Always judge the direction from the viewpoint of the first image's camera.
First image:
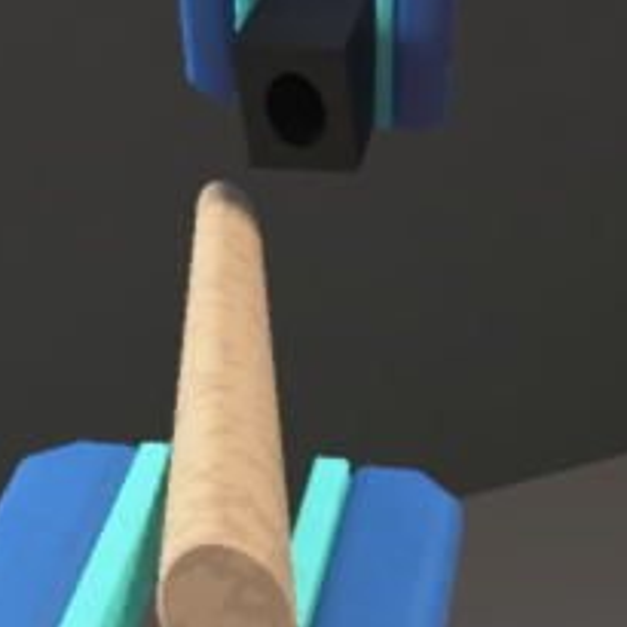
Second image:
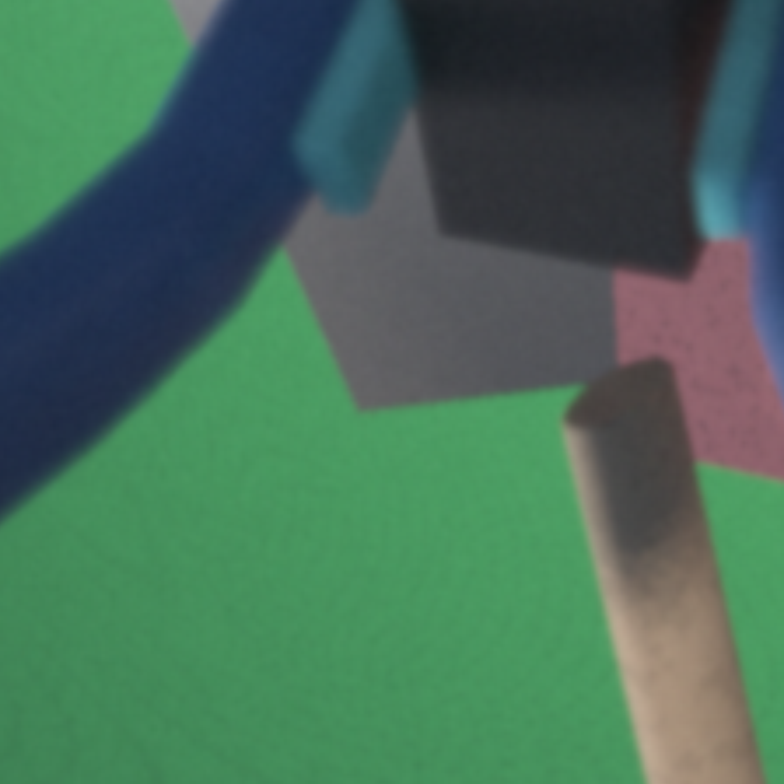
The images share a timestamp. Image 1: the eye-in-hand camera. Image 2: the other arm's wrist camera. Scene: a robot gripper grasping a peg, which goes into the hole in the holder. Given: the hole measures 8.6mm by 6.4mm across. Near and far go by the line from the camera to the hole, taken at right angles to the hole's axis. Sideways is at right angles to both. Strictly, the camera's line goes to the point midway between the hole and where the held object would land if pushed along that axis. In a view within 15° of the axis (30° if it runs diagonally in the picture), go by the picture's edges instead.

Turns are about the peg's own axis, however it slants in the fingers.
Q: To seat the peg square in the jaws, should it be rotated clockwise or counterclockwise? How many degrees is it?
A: 20° clockwise
